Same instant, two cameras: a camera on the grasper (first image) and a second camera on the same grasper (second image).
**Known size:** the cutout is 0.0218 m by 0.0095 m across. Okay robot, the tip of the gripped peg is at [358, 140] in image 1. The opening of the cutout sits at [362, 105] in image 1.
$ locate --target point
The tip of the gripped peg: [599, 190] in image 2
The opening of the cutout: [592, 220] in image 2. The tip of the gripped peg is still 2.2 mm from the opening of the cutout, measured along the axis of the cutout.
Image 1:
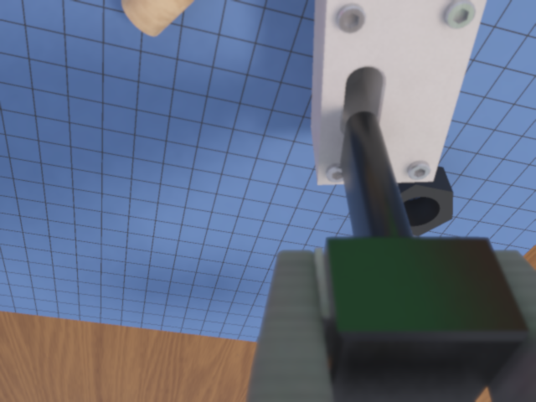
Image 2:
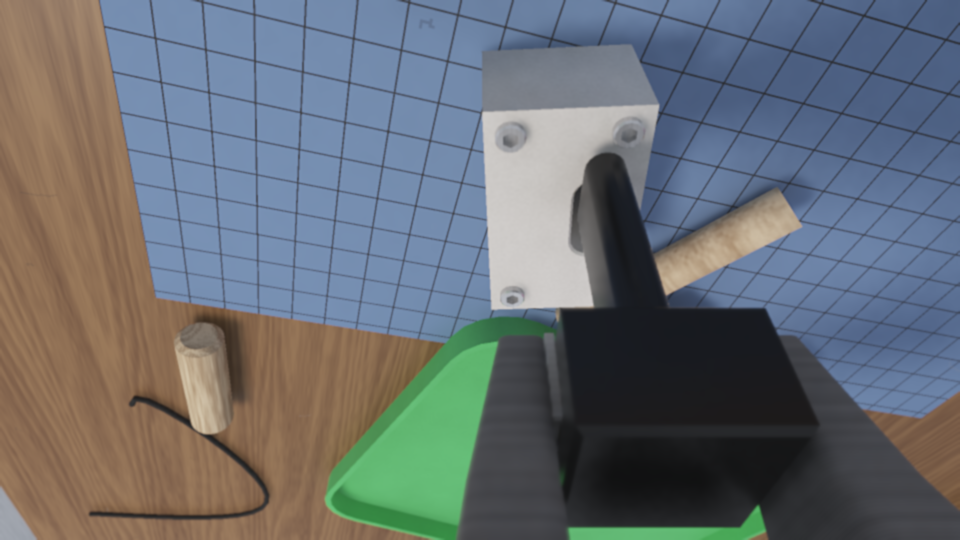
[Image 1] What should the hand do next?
Turn the gripped peg 3° counterclockwise, as seen from its tail end. Move the gripped peg 3.1 mm right and 9.6 mm to the near side. Then push it straight in.
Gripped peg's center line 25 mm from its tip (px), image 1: [373, 206]
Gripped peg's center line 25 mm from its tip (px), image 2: [619, 271]
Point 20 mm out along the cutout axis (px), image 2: [606, 281]
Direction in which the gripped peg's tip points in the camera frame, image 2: [0.00, -0.70, 0.71]
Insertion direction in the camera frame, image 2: [0.00, -0.69, 0.72]
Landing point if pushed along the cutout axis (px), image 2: [598, 184]
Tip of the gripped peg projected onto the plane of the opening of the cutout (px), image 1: [356, 135]
